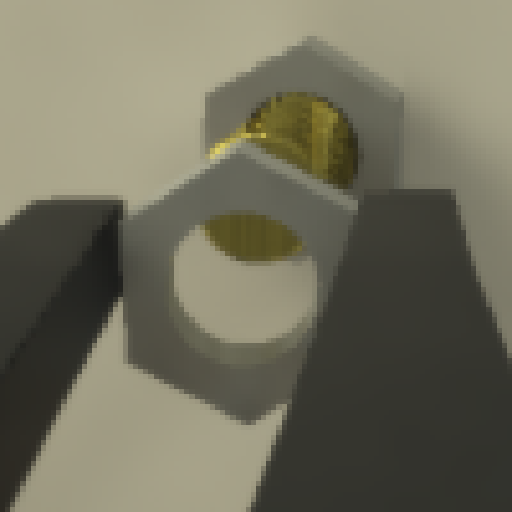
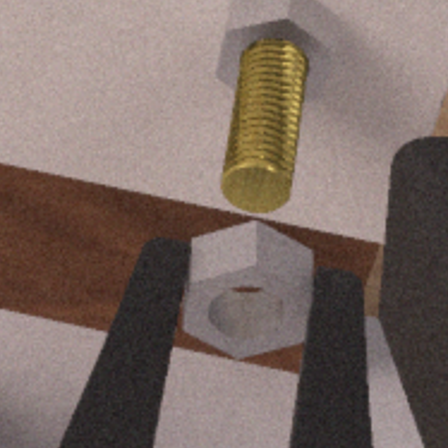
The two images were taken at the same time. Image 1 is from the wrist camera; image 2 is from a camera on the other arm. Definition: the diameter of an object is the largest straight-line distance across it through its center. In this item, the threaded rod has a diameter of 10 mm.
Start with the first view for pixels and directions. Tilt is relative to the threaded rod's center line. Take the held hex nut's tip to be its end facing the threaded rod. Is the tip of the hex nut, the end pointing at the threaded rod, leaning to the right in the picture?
No
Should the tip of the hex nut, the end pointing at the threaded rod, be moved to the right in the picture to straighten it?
Yes
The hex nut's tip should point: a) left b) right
b
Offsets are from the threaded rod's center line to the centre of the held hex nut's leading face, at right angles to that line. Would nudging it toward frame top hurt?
No
